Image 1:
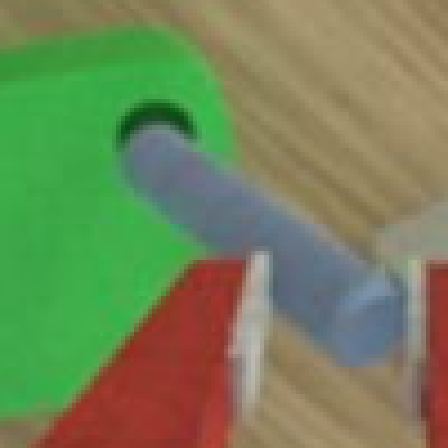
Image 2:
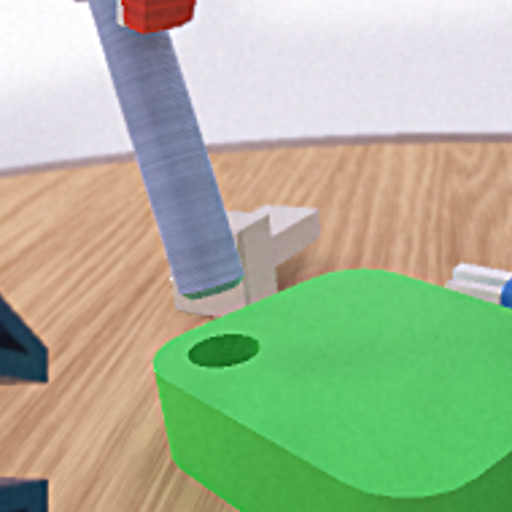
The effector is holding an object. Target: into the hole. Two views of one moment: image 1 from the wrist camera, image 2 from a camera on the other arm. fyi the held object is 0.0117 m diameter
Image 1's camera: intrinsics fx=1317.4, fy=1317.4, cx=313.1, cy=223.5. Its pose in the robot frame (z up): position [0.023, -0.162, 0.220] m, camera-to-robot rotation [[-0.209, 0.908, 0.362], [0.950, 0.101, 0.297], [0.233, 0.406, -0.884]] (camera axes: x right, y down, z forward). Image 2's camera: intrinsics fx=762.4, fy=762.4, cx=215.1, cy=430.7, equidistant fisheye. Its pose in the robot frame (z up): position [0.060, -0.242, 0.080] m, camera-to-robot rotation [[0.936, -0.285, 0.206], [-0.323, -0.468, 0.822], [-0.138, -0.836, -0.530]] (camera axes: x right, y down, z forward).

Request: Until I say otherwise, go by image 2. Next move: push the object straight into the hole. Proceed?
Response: No. Tilt the object's tail end 8° right and 16° closer to the camera, pivoting on its leading end. Shift the object 3.0 mm farther from the camera. Then push it straight in.

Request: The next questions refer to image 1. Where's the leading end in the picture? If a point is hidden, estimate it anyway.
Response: [149, 158]

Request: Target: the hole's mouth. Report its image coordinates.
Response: [156, 138]

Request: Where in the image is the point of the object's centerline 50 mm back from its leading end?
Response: [318, 287]

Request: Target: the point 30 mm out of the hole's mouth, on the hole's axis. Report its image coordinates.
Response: [183, 211]

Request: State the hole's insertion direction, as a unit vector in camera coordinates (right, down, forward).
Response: [-0.23, -0.41, 0.88]

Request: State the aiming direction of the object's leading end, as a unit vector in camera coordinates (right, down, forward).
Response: [-0.52, -0.36, 0.78]

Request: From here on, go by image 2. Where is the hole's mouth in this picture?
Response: [223, 350]

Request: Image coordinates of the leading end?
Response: [214, 292]

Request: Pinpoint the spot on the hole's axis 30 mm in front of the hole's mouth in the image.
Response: [199, 188]

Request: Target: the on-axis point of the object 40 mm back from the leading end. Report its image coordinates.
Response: [144, 67]

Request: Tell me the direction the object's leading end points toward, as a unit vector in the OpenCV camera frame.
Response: [0.29, 0.92, 0.28]

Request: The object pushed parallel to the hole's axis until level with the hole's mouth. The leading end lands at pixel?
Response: [224, 357]

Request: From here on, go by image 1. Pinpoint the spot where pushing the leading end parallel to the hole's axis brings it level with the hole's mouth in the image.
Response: [140, 130]

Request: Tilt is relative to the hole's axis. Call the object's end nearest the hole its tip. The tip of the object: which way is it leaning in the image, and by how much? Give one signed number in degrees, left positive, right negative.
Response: 17°

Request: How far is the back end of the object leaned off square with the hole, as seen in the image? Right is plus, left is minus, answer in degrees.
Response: 17°
